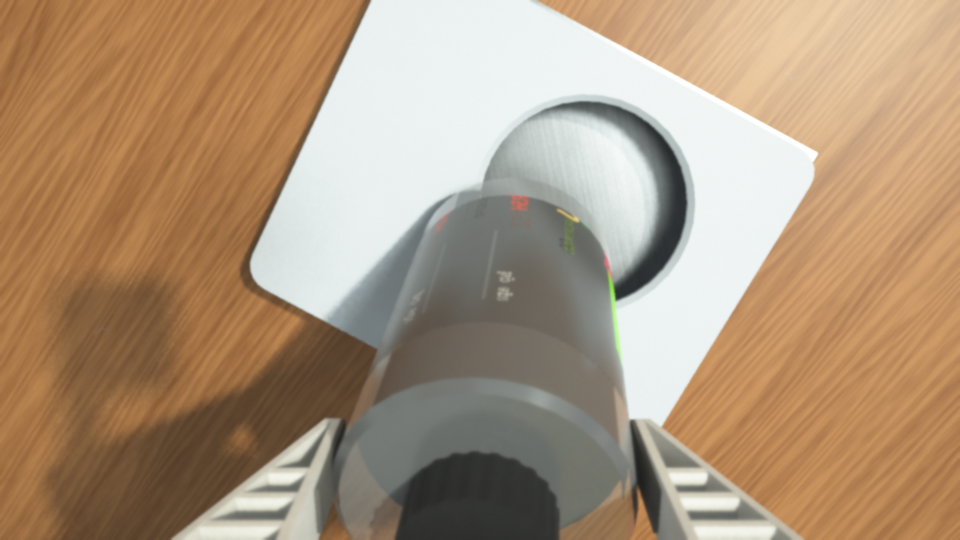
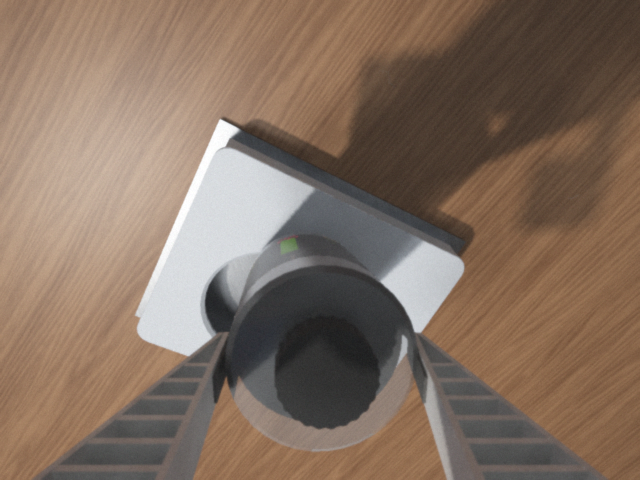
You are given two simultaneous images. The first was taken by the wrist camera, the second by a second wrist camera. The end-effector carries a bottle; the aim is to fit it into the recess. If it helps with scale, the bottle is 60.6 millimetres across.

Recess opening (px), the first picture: (583, 207)
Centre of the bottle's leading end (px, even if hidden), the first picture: (513, 265)
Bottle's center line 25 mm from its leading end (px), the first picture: (508, 305)
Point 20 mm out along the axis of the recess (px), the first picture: (586, 214)
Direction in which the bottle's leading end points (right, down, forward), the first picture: [0.09, -0.46, 0.88]
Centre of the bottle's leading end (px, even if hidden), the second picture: (304, 287)
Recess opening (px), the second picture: (265, 309)
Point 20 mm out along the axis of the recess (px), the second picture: (263, 330)
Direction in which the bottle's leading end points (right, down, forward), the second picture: [-0.09, -0.12, 0.99]
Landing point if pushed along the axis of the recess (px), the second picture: (303, 280)
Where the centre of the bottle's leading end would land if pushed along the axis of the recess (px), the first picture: (514, 260)
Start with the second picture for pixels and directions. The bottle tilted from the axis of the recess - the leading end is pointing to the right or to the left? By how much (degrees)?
Left, 0.8°
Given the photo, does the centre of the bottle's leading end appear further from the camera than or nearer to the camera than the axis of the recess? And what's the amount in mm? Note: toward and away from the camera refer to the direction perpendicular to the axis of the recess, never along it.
Nearer, 18.4 mm
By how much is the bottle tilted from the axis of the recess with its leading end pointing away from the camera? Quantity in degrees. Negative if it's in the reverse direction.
17.3
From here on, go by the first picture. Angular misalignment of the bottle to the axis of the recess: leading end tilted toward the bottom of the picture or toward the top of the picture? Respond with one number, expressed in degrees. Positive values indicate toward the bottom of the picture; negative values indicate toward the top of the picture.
-17.3
